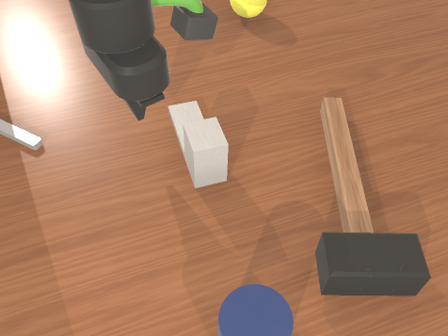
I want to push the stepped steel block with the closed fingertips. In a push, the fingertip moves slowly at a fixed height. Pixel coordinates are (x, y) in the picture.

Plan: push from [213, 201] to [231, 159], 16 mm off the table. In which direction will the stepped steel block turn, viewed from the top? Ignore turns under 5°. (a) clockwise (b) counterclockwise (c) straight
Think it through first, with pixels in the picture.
In the picture, it goes mostly up.
The center of mass is at [201, 146].
The push's line passes right of the center of mass.
Pushing up, right of the center of mass, turns it counterclockwise.
Answer: b
